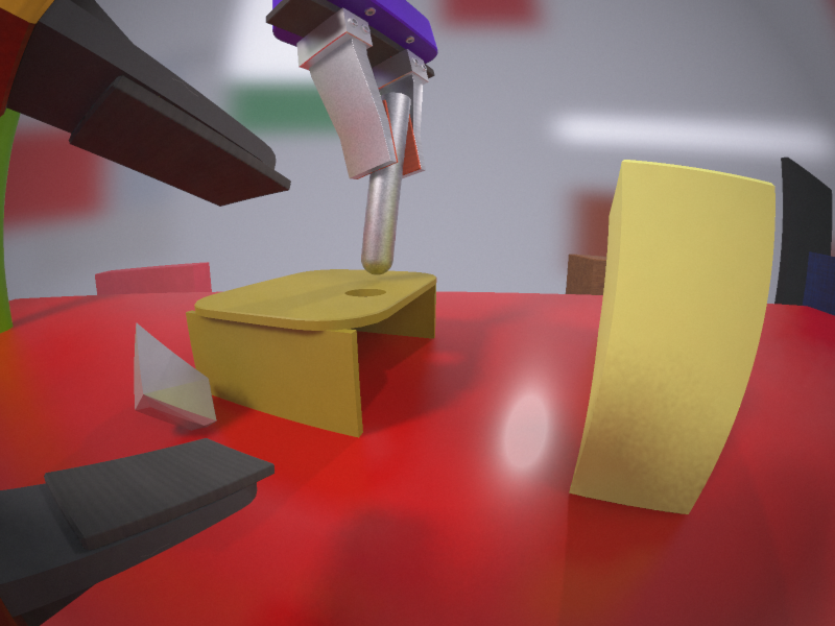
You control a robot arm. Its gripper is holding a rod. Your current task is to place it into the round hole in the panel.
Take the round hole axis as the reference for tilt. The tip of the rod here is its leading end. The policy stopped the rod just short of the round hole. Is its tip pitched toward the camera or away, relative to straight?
Its tip is pitched toward the camera.

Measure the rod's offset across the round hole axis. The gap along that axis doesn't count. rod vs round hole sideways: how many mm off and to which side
4 mm, right

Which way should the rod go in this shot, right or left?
It should go left.

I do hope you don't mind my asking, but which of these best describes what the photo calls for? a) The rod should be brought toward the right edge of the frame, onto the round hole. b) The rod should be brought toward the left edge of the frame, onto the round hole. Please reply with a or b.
b

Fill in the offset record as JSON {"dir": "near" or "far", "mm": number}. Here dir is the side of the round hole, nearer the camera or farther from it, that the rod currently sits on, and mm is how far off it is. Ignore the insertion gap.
{"dir": "far", "mm": 29}

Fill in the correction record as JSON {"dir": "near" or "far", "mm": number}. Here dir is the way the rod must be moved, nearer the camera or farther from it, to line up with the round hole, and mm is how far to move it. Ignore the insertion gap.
{"dir": "near", "mm": 29}

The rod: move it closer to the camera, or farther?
Closer

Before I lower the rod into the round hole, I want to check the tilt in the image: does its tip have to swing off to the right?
Yes
